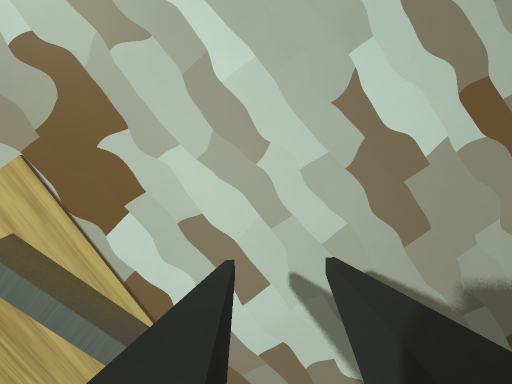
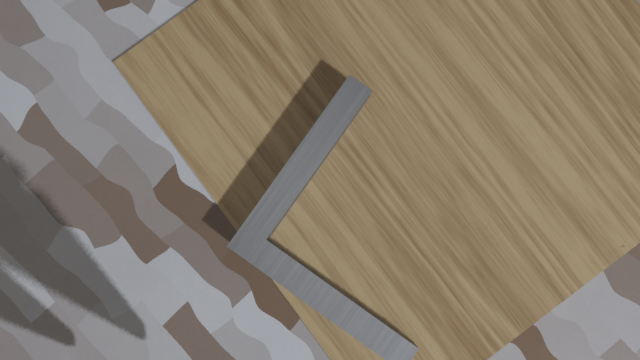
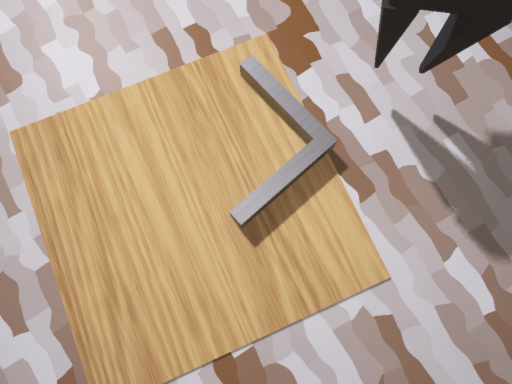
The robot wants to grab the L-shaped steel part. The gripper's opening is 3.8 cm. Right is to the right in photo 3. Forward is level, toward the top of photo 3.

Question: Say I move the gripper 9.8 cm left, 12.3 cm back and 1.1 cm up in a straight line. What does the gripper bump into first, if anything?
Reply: Nothing
